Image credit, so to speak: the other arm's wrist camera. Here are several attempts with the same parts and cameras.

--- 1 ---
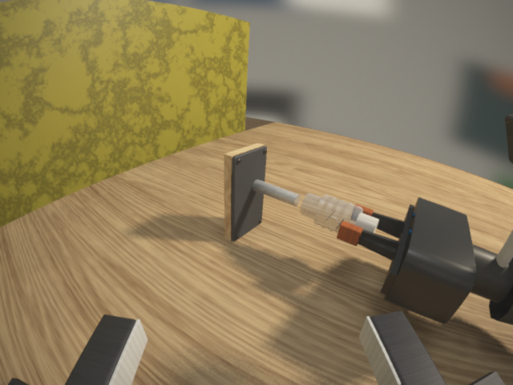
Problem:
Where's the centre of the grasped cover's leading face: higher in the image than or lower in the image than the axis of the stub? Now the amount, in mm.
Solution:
0.0 mm
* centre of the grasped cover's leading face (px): (305, 203)
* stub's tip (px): (297, 200)
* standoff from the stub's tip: 9.7 mm

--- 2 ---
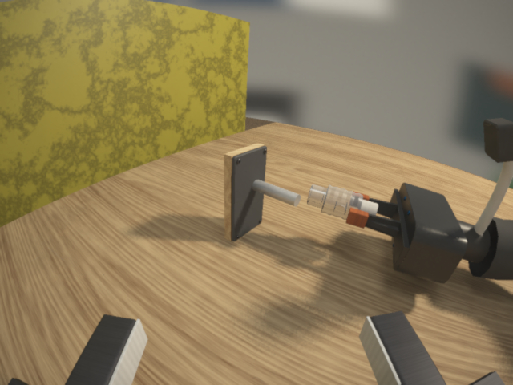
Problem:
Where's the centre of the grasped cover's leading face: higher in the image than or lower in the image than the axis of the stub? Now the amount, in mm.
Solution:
higher, 11.0 mm
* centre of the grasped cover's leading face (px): (309, 194)
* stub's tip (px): (297, 200)
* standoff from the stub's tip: 2.9 mm
